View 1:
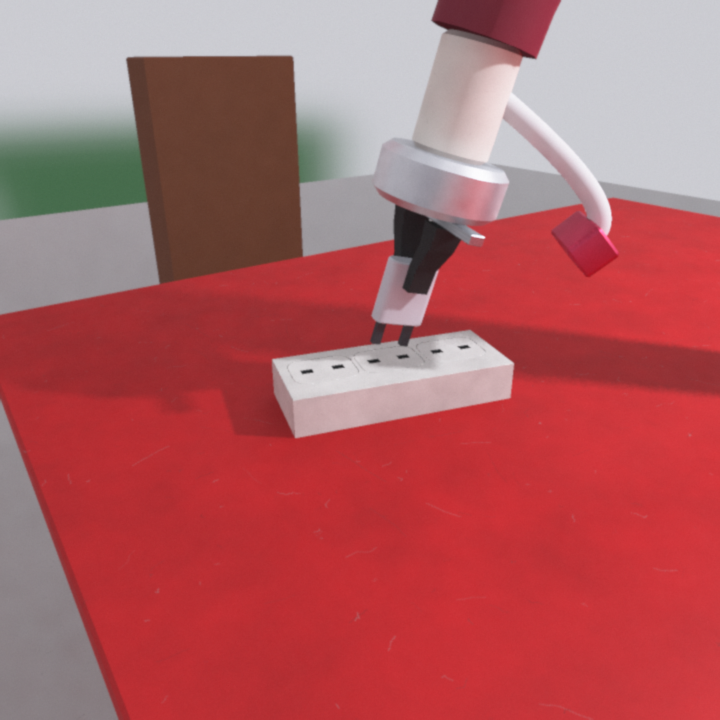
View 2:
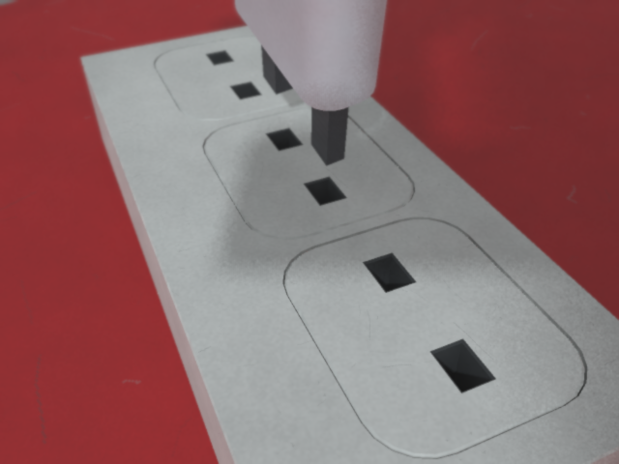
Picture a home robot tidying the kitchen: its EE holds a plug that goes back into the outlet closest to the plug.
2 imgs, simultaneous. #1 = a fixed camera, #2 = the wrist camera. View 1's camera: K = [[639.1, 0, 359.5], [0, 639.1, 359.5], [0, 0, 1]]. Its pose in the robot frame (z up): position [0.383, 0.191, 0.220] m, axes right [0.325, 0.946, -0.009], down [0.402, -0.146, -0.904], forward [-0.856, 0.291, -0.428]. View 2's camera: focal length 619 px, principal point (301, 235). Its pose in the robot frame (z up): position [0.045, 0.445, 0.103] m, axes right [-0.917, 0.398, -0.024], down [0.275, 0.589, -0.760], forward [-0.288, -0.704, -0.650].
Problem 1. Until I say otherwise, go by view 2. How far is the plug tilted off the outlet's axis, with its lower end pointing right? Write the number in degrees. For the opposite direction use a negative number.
-1

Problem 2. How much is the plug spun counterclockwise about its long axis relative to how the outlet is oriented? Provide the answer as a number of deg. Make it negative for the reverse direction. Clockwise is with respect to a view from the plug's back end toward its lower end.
4

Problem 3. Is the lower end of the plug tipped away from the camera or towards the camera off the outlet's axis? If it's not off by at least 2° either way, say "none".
away

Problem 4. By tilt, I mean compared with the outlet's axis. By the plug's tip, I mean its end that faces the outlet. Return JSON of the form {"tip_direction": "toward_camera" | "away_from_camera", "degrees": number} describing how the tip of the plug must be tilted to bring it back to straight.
{"tip_direction": "toward_camera", "degrees": 15}

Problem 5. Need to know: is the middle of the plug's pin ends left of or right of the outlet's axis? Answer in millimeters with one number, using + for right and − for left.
0

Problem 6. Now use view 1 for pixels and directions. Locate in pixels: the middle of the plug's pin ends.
(388, 344)

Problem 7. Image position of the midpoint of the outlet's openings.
(388, 358)

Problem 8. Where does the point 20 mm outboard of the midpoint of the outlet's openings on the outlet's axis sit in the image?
(388, 332)

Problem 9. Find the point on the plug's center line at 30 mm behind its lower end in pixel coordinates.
(401, 305)

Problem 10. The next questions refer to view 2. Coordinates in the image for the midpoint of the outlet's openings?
(303, 163)

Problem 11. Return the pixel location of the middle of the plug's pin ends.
(301, 117)

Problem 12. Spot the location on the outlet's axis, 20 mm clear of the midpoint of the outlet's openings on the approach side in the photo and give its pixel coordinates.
(301, 78)

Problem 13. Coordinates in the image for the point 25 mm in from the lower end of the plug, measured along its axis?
(301, 12)

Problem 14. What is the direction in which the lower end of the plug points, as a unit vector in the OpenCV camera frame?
[0.00, 0.56, 0.83]

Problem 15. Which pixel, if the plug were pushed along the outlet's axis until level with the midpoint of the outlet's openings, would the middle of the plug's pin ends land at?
(302, 163)

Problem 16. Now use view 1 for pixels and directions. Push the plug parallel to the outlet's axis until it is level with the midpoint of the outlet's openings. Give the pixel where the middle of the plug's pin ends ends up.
(388, 358)
